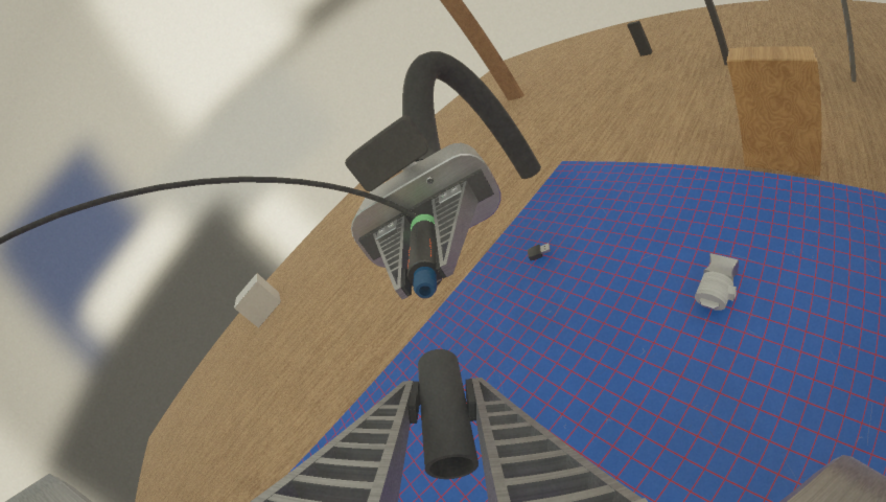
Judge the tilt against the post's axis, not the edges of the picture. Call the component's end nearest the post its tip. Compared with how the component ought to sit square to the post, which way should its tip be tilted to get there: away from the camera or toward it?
Toward it

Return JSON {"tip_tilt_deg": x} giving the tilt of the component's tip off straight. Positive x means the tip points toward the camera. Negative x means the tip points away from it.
{"tip_tilt_deg": -2}

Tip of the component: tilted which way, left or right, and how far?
3° to the left

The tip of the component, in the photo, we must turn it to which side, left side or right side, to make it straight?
right

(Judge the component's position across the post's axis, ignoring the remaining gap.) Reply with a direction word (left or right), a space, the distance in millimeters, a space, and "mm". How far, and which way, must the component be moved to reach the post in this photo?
left 4 mm

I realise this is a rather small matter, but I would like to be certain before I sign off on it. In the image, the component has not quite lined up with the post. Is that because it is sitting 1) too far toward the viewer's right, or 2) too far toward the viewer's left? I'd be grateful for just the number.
1

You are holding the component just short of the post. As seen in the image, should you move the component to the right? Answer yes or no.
No
